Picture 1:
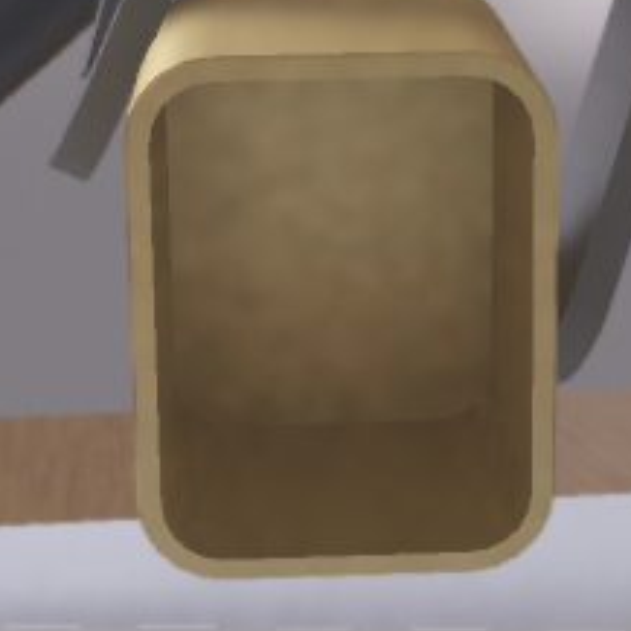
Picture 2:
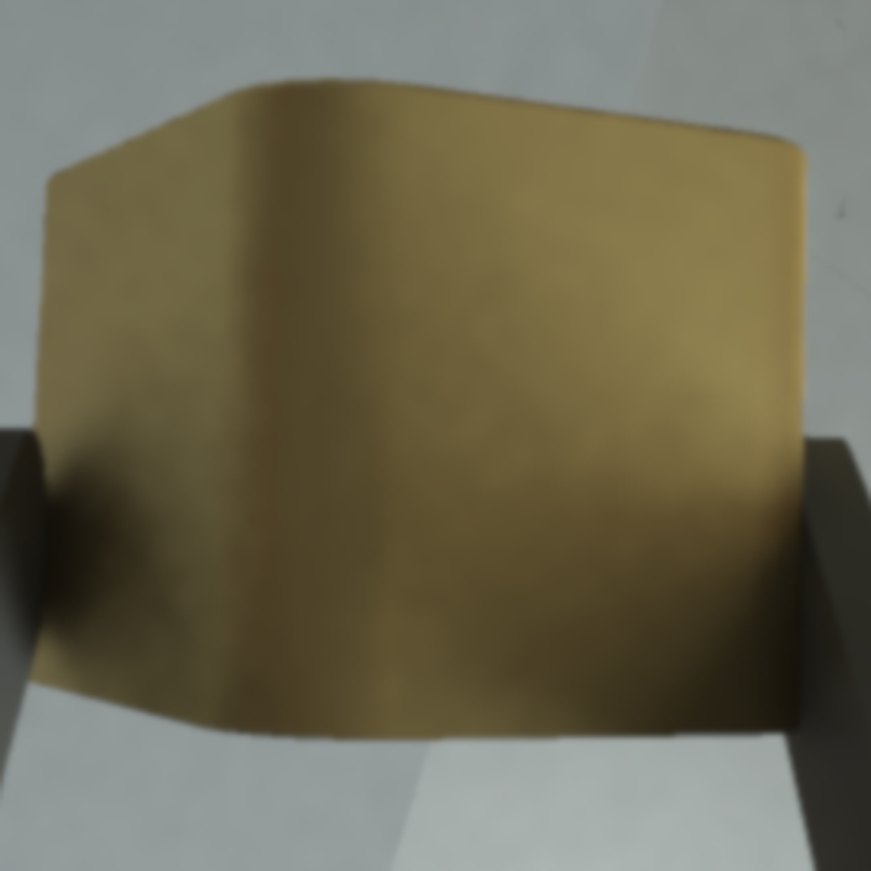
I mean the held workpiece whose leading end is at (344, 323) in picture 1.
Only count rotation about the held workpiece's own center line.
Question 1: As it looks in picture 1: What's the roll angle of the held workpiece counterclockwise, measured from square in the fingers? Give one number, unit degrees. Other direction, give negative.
27
